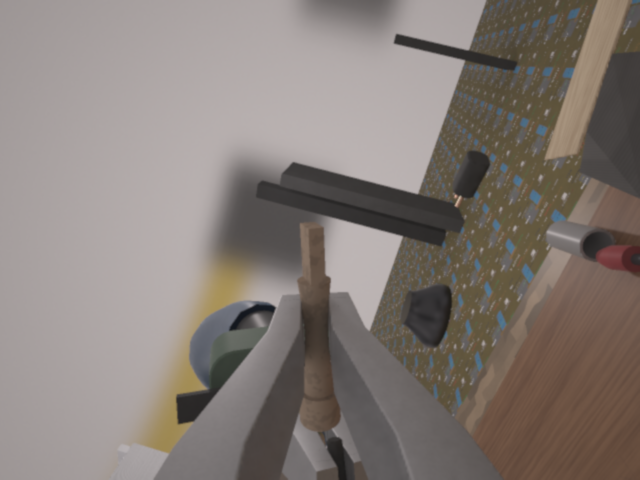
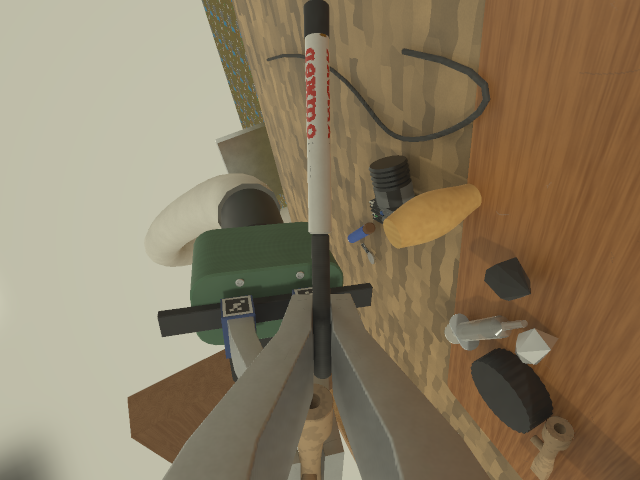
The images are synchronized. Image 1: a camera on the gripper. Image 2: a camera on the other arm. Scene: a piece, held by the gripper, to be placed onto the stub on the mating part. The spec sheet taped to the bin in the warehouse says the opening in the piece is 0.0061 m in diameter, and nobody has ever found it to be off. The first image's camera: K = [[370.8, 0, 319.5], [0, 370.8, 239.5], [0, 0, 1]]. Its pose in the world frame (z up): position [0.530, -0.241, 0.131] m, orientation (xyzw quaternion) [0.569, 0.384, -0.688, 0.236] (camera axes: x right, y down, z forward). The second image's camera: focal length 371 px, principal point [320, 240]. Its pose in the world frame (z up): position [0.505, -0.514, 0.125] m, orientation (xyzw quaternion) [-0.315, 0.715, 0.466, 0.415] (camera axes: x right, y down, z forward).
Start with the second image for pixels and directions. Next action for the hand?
Tilt the piece's back end 23.4° closer to the camera, pivoting on its leading end. Shift the piece 3.9 mm right and 1.1 mm farther from the camera. Then slide it straight on.
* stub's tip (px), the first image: [334, 439]
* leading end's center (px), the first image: [320, 417]
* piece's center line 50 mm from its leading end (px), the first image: [314, 285]
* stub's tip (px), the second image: [322, 375]
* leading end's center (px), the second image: [311, 400]
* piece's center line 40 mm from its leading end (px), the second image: [309, 473]
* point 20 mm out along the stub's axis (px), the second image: [323, 435]
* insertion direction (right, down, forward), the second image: [-0.02, -1.00, -0.08]
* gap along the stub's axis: 7.7 mm
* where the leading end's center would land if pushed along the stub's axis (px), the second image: [310, 377]
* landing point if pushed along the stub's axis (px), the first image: [322, 440]

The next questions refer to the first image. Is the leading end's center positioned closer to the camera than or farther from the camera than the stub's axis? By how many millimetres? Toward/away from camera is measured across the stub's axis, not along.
farther, 0.2 mm
